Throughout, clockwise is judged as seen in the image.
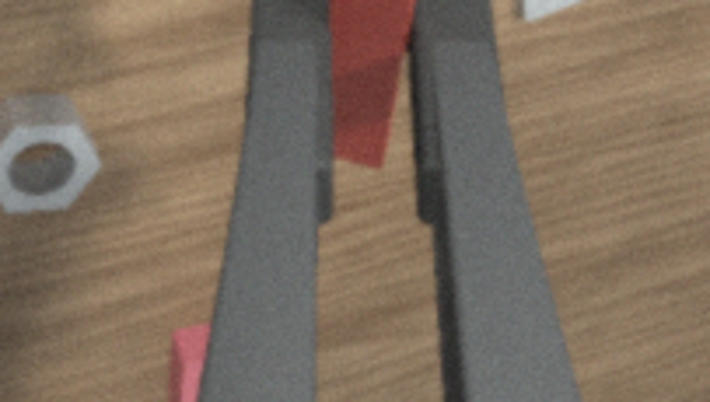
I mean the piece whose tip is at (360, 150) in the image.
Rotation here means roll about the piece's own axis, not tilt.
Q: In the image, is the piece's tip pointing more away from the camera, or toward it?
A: Away
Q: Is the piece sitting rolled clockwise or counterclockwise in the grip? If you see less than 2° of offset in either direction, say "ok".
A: Clockwise
